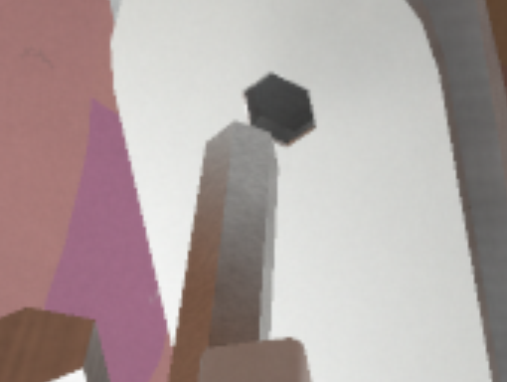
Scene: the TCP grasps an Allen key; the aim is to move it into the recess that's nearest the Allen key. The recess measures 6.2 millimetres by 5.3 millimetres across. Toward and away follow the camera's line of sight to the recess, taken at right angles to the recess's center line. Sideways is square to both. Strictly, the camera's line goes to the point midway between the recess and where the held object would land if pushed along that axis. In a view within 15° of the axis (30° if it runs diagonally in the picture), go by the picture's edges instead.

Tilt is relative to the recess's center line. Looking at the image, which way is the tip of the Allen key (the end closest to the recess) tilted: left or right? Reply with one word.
left
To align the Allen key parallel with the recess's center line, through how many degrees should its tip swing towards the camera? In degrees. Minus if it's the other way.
11
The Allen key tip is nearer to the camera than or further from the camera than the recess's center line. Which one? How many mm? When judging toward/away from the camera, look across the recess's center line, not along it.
0.5 mm nearer
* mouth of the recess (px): (278, 109)
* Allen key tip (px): (242, 153)
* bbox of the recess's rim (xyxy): [244, 76, 313, 143]
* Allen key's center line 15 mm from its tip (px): (232, 248)
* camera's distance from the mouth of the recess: 12.7 cm
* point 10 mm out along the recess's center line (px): (239, 165)
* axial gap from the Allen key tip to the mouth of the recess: 9.2 mm
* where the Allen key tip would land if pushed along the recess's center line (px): (278, 102)
